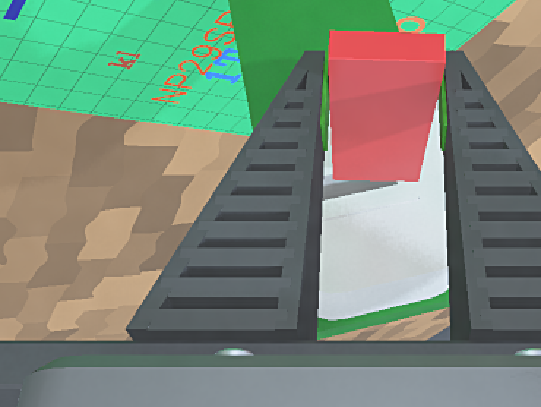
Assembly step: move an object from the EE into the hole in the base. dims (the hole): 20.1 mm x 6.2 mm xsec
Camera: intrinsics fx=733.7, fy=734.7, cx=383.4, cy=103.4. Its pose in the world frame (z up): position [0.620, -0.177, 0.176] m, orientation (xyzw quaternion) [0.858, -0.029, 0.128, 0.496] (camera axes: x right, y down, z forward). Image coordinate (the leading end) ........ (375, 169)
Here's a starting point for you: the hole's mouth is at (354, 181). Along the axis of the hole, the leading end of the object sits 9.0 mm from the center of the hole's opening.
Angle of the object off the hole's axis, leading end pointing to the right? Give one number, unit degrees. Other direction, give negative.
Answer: 1

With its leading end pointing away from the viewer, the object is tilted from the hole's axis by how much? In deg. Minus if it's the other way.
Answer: 2

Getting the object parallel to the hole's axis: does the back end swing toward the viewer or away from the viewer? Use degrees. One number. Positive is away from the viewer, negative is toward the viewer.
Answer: 2

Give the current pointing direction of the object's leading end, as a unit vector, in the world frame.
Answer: [0.04, -1.00, -0.03]

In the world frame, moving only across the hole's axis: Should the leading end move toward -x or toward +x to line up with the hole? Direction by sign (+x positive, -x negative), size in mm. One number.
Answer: -4
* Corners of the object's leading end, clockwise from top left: (333, 157), (418, 158), (418, 181), (332, 180)

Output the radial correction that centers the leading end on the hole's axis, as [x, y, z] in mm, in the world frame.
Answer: [-4.3, -0.1, -2.0]

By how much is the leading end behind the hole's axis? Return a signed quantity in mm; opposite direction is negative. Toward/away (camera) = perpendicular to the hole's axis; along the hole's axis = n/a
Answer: -1
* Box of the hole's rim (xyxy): [311, 161, 398, 201]
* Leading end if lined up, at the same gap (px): (355, 165)
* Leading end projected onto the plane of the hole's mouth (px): (373, 185)
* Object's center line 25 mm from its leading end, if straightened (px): (382, 116)

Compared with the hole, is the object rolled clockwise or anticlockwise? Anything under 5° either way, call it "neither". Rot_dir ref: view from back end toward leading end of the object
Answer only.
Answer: Clockwise

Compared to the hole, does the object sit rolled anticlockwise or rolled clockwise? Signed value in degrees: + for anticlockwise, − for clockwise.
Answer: -15
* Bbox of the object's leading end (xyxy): [332, 157, 418, 181]
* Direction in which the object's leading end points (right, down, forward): [-0.05, 0.47, 0.88]

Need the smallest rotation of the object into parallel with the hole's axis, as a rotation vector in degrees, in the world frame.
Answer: [-2, 0, -1]
